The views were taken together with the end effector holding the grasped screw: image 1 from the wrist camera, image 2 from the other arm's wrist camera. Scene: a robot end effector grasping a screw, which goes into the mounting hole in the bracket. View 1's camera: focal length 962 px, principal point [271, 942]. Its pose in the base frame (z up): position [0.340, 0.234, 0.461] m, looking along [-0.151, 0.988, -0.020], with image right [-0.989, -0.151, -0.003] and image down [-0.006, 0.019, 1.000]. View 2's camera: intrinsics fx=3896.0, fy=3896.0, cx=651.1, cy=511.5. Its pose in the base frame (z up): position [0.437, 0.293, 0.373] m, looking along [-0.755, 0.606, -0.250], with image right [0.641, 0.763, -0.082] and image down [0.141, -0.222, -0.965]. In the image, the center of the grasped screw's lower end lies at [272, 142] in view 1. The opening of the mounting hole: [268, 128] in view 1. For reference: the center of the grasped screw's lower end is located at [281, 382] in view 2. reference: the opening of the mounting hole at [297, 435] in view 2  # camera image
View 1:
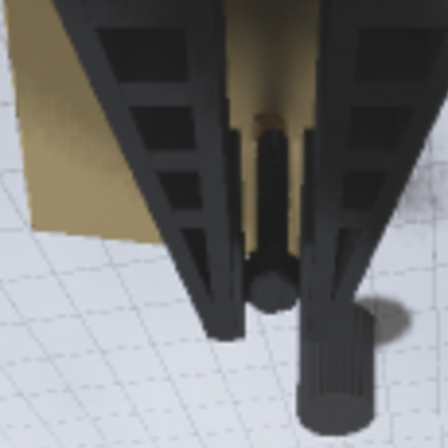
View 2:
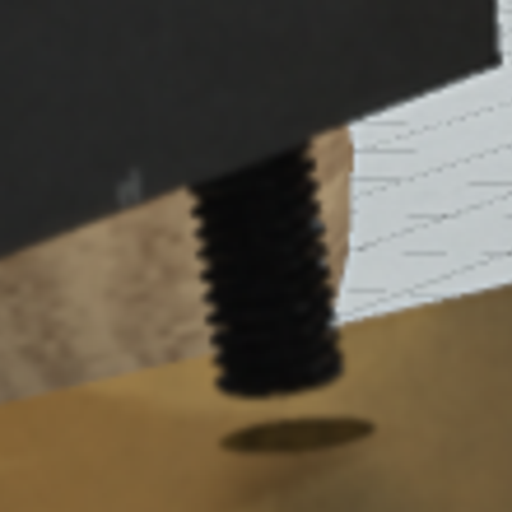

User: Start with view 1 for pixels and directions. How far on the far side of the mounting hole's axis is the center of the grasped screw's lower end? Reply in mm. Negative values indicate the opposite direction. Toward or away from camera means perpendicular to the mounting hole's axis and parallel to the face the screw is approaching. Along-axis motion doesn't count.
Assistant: 0

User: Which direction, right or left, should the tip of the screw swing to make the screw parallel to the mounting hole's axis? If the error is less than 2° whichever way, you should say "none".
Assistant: none

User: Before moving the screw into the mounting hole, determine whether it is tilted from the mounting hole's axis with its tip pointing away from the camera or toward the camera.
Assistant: away
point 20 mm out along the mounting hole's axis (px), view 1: [268, 265]
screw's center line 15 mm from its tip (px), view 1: [272, 241]
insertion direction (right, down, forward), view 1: [0.00, -1.00, 0.02]
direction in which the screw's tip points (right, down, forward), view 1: [0.01, -1.00, 0.07]
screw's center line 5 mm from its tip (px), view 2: [262, 250]
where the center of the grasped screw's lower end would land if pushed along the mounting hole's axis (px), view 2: [286, 432]
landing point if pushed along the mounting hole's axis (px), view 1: [272, 129]

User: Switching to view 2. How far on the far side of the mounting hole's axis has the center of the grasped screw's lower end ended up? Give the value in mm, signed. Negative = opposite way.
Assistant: 1

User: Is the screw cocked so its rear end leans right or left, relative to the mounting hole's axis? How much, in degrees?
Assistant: left, 1.8°
